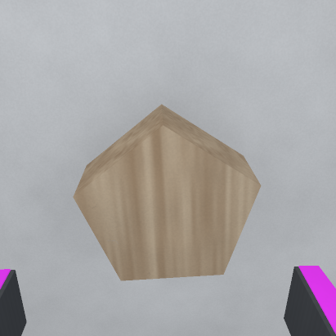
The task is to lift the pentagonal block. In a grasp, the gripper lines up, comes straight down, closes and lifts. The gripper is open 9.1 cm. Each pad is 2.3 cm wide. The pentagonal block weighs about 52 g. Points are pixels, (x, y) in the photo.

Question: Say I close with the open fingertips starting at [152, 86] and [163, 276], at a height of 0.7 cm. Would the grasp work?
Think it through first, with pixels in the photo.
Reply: Way in: clear.
The fingers overlap it by 2.2 cm from their tips.
Width at the pads: 6.4 cm
Once gripped, the pads press on it head-on.
Weight: about 52 g
Center of mass: [167, 198], 0.5 cm horizontally from the middle of where it's gripped
The pads can hold that.
Answer: Yes
